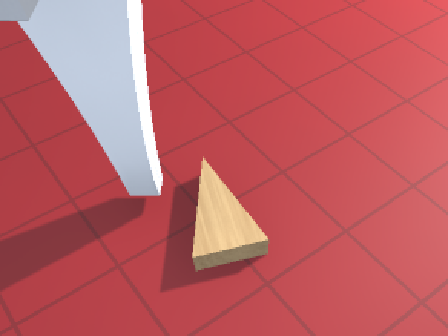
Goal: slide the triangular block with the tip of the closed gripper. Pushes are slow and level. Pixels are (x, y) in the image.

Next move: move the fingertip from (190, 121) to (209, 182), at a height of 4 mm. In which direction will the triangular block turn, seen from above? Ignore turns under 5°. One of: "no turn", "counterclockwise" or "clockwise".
no turn
